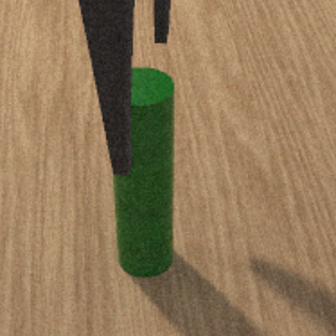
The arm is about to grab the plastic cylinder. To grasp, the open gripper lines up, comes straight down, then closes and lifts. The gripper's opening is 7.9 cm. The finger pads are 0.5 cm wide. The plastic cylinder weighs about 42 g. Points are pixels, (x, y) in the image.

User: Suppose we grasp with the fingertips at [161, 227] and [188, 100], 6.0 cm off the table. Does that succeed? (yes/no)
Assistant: no
